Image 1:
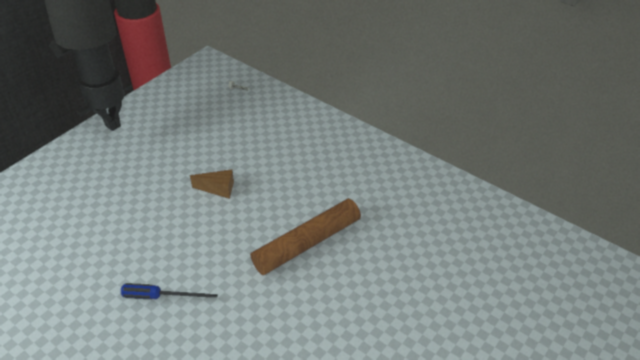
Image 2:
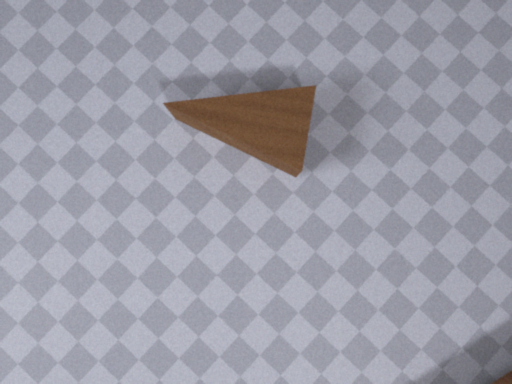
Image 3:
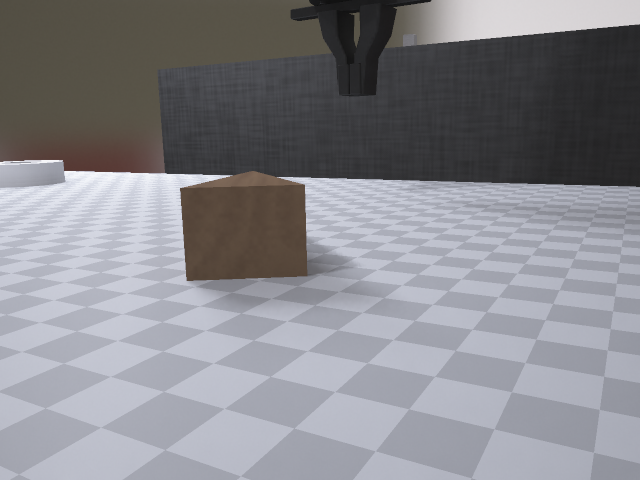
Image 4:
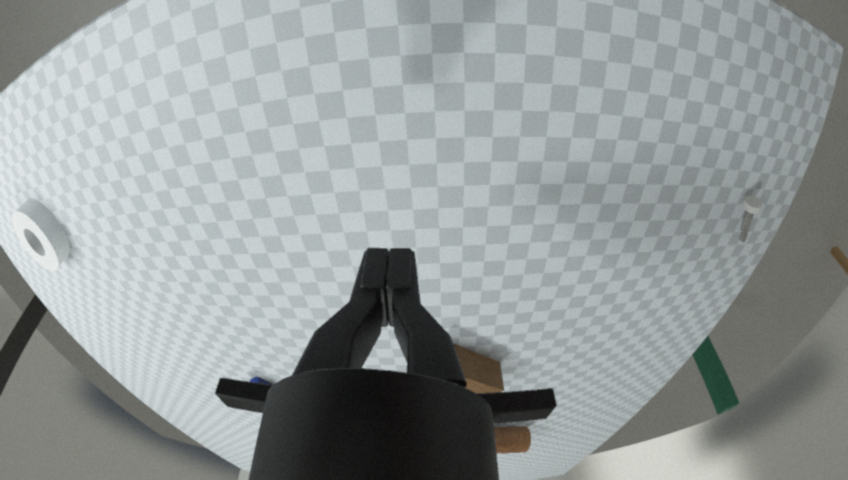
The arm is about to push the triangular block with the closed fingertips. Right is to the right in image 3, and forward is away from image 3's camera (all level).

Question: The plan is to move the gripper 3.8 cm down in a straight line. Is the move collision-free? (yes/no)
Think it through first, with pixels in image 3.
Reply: Path of the gripper's tip: (357, 95) to (357, 158)
Height above the table: 6.3 cm to 2.4 cm
Nothing is in the way.
Answer: yes
